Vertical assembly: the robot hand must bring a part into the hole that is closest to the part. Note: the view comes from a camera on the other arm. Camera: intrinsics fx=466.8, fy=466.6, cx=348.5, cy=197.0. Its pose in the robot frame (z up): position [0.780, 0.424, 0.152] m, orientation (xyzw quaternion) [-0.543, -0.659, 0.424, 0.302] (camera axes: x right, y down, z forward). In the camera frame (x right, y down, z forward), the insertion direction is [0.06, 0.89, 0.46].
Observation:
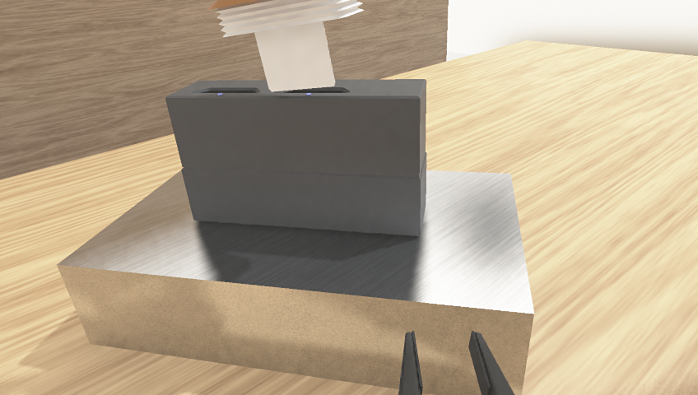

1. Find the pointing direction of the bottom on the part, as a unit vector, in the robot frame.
[0.00, 0.13, -0.99]
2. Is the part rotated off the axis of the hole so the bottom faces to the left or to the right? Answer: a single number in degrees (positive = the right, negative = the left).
7
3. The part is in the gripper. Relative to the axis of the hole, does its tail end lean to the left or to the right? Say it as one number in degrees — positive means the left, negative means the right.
7
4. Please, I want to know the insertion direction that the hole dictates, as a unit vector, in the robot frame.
[0.00, 0.00, -1.00]
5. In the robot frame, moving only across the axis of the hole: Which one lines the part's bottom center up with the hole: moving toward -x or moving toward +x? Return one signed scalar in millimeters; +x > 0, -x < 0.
-12
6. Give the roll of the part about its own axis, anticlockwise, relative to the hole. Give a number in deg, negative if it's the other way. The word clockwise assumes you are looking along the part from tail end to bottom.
-12
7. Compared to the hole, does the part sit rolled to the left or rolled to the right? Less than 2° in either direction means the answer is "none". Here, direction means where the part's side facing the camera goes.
left
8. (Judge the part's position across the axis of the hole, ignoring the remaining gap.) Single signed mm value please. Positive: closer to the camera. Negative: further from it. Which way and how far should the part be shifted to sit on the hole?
-11
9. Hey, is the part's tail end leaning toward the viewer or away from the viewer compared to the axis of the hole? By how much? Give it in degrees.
away, 2°
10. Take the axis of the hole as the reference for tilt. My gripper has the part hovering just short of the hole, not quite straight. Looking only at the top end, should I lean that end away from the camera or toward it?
Toward the camera.
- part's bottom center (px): (305, 86)
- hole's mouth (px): (314, 90)
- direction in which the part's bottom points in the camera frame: [0.18, 0.89, 0.42]
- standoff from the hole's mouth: 4 mm
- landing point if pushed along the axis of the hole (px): (306, 98)
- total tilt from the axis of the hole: 7°
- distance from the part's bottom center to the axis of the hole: 12 mm
